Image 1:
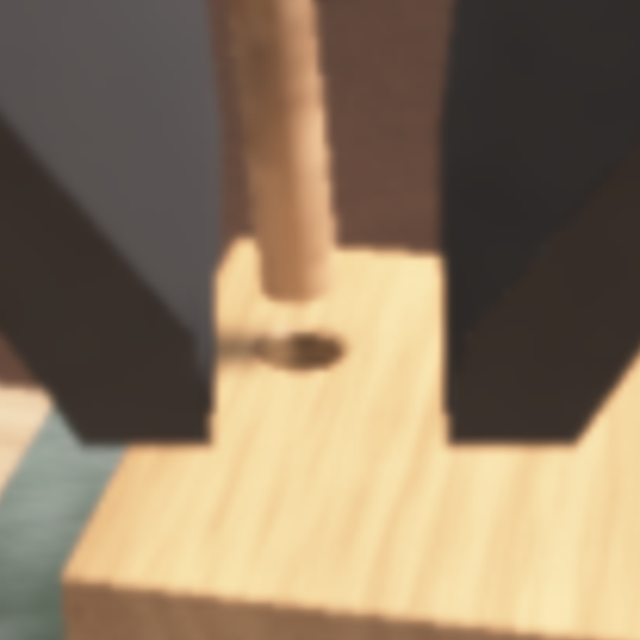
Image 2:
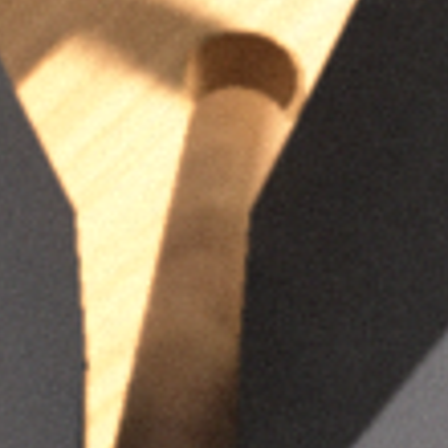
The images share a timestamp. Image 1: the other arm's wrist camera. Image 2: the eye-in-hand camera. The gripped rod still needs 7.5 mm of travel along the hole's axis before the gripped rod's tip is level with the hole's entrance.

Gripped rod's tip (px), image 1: [298, 285]
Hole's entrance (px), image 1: [301, 348]
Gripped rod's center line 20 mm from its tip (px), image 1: [281, 112]
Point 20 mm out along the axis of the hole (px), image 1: [300, 177]
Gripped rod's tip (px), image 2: [237, 133]
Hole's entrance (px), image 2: [241, 85]
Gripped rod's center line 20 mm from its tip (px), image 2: [207, 286]
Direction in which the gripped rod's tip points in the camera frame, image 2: [0.13, -0.70, 0.70]
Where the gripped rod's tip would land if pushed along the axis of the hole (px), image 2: [239, 82]
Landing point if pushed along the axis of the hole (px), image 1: [298, 347]
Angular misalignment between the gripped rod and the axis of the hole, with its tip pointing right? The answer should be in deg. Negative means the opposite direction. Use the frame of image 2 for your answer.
5.2
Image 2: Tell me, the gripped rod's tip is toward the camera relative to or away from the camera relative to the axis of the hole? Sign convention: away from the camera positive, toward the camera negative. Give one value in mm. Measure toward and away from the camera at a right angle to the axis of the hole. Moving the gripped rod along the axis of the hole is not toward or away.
-0.3
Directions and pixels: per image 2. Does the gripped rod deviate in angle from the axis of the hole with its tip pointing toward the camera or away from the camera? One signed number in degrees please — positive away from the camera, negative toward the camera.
0.0
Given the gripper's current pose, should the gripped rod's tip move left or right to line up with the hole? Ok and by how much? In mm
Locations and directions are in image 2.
Right, 0.2 mm
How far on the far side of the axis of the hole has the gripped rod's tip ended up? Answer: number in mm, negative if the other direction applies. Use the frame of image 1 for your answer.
0.1
